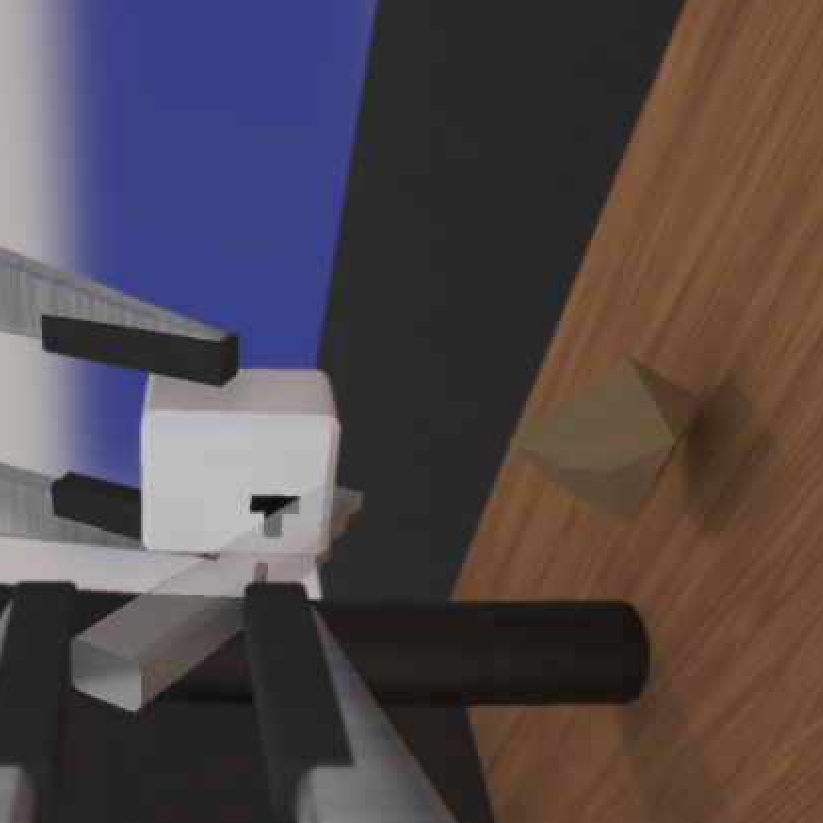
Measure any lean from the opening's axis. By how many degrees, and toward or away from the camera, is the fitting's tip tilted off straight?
14.0 degrees, away from the camera.
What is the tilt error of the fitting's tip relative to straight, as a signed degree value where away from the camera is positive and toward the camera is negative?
+14.0°
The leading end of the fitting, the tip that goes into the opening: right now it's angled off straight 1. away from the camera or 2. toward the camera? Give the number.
1
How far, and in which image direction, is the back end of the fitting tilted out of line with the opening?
28.6° to the left
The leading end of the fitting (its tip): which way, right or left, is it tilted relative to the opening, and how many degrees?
Right, 28.6°
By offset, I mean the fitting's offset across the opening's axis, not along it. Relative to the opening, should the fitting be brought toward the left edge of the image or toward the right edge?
It should be brought toward the left edge.
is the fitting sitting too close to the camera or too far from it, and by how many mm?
too close to the camera, 3 mm
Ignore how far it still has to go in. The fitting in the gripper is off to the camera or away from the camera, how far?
To the camera, 3 mm.
